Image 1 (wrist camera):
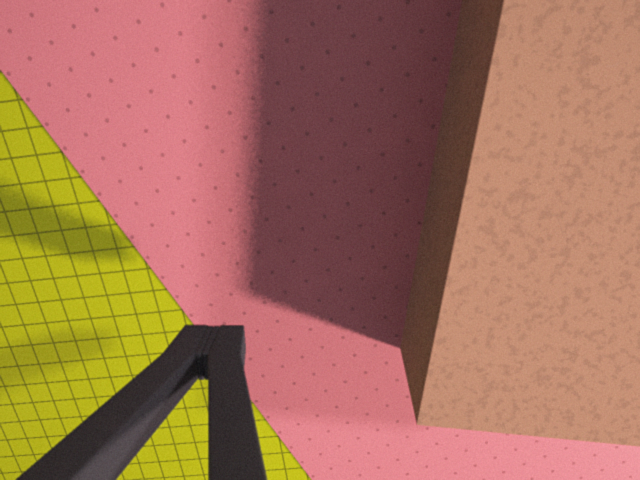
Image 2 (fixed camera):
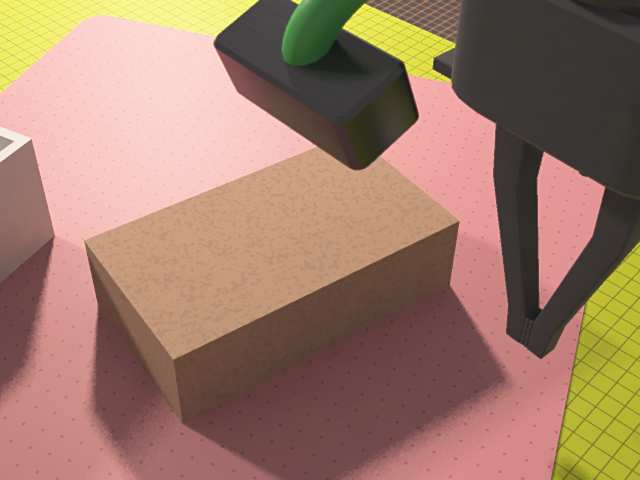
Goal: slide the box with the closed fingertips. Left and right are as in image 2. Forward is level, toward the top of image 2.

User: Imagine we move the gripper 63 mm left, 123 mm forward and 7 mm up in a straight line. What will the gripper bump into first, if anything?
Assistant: The box
